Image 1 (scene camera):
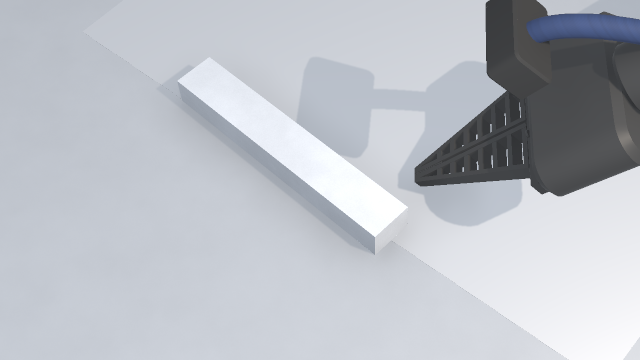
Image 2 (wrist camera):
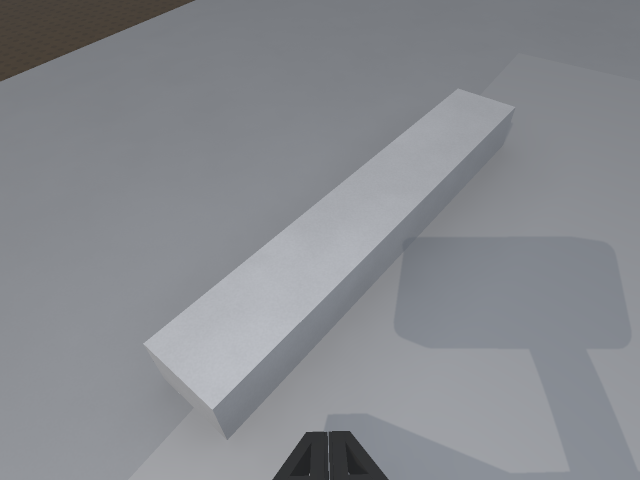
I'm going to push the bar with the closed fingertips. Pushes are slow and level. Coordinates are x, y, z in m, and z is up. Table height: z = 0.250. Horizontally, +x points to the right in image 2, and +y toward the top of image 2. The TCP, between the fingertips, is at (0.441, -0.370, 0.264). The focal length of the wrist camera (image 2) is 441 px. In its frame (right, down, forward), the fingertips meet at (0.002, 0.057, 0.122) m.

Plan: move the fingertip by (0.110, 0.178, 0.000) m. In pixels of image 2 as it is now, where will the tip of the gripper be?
(523, 105)

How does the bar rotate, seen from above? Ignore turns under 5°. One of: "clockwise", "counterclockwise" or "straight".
straight

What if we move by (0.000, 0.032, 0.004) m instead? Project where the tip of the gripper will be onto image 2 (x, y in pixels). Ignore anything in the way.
(326, 336)

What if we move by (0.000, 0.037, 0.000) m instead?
(326, 329)
